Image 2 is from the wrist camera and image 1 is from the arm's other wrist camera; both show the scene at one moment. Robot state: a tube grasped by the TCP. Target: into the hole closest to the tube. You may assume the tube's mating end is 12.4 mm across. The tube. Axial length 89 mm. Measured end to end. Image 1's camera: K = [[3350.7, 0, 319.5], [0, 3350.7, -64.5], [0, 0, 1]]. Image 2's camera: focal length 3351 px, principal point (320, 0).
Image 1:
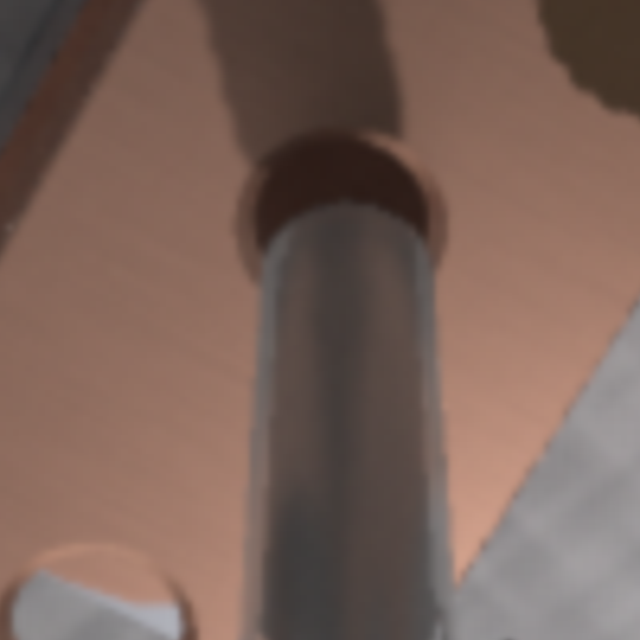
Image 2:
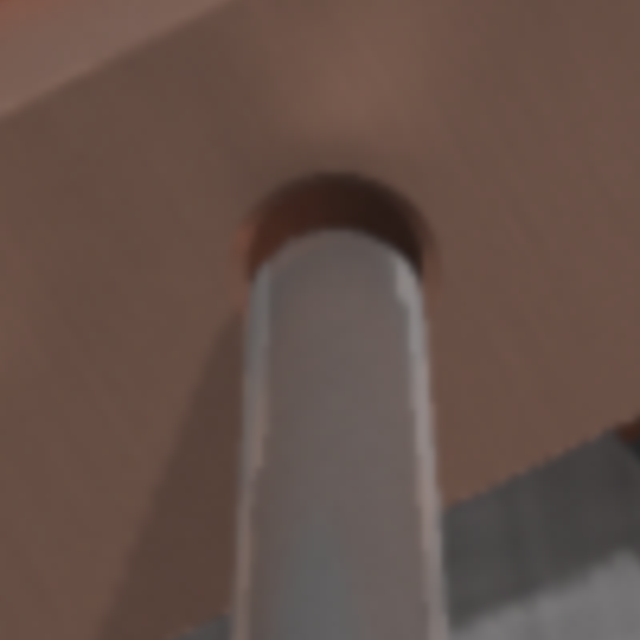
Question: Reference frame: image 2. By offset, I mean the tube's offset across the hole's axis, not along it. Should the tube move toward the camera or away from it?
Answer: away
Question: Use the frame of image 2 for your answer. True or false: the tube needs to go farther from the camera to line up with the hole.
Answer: True
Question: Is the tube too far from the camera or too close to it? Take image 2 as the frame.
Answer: Too close to the camera, by 0.8 mm.
